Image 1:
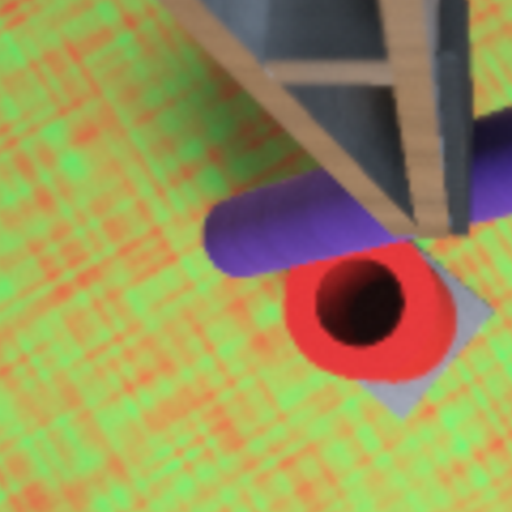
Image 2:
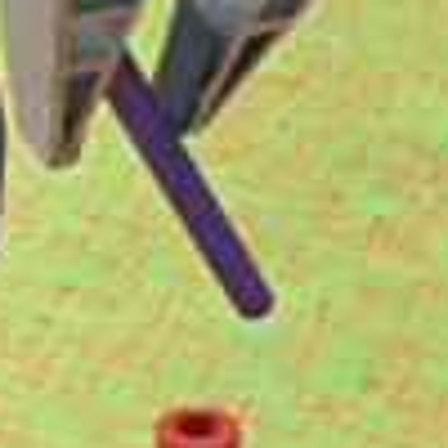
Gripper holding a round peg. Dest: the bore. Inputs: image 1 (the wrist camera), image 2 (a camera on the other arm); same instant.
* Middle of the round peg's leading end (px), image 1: [240, 237]
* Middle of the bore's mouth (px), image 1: [359, 302]
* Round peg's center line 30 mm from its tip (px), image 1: [430, 183]
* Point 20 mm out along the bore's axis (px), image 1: [335, 290]
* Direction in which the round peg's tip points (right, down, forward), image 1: [-0.52, 0.07, 0.85]
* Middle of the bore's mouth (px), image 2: [198, 426]
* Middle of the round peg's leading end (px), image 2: [255, 304]
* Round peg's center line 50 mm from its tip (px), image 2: [122, 83]
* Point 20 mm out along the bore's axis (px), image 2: [201, 313]
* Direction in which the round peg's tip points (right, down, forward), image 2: [0.37, 0.57, 0.73]
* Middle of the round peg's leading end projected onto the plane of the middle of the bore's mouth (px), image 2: [250, 423]
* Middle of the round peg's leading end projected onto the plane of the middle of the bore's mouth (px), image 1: [277, 256]
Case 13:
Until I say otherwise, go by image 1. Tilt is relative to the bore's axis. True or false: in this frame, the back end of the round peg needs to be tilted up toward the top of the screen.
False
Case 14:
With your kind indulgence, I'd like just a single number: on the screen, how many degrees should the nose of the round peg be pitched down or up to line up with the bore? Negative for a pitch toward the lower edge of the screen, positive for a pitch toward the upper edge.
+3°
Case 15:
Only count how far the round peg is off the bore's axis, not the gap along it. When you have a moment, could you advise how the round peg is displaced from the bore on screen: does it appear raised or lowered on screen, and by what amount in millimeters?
Raised, 4.0 mm
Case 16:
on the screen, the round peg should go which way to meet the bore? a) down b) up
a
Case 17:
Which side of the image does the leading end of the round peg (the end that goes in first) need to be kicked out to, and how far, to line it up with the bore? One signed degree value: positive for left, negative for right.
-33°
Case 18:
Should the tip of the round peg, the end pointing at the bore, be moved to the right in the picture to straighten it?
Yes
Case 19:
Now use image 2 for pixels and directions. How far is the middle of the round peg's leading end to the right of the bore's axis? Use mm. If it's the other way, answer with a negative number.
+8.2
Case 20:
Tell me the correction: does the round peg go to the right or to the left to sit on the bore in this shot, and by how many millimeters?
To the left, 8.2 millimeters
